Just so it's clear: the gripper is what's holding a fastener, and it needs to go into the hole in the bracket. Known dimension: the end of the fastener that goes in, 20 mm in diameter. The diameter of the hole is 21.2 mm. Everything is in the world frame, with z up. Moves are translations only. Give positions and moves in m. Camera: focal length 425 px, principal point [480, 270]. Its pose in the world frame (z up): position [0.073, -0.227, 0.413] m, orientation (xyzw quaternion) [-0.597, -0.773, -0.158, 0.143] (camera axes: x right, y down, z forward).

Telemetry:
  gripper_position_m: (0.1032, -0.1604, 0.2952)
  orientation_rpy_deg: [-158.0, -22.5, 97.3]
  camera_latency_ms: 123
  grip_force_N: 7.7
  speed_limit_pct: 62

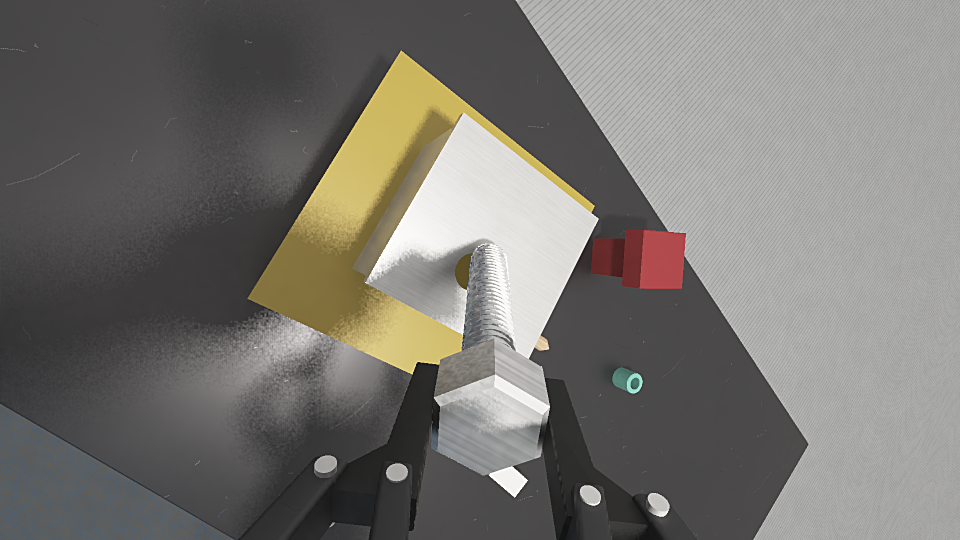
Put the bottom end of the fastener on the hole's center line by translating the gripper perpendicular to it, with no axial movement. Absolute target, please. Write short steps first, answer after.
Now at (0.1032, -0.1604, 0.2952)
Move by (0.0087, -0.0044, 0.0000)
x: 0.1032 + 0.0087 = 0.1119
y: -0.1604 - 0.0044 = -0.1648
z: 0.2952 + 0.0000 = 0.2952
So: (0.1119, -0.1648, 0.2952)

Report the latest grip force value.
7.7 N
